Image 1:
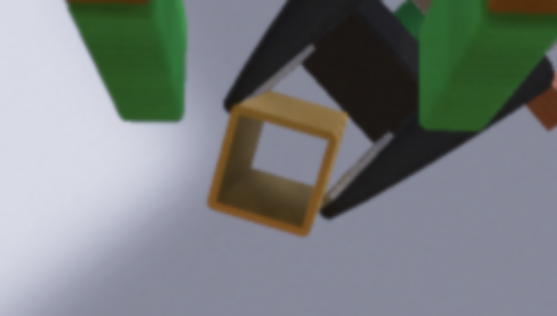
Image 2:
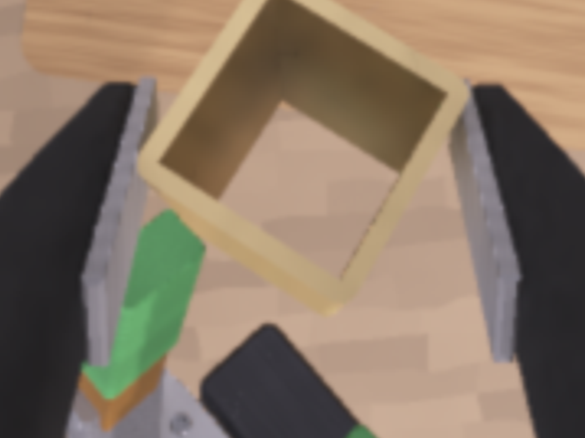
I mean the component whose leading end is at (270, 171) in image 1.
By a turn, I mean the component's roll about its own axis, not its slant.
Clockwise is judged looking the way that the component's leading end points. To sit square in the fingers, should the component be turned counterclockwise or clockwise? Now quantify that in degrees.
32 degrees counterclockwise
